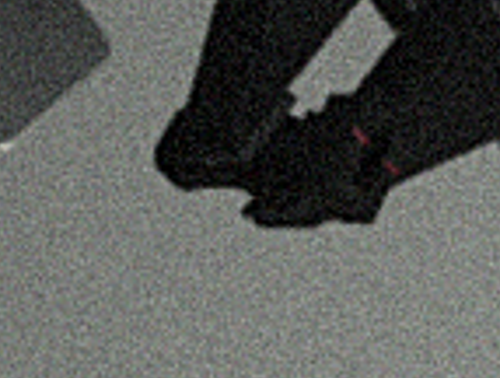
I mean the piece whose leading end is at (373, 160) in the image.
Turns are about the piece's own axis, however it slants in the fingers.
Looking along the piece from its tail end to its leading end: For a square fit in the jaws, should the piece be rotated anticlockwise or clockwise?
Anticlockwise

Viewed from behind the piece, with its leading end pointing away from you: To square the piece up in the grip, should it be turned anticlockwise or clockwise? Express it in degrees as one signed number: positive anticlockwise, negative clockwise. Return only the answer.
10

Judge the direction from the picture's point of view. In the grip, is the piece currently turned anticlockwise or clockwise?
Anticlockwise

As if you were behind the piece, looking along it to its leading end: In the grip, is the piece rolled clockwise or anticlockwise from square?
Clockwise
